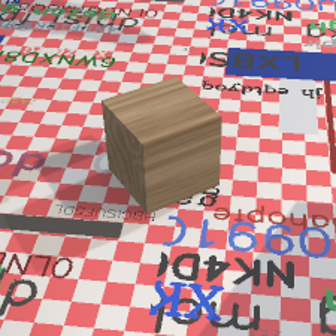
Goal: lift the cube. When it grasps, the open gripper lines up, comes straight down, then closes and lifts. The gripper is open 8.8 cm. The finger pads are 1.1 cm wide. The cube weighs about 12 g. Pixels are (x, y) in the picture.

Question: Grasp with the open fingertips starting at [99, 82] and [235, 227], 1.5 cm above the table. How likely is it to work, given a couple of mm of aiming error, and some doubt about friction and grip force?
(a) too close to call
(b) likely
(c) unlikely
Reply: b
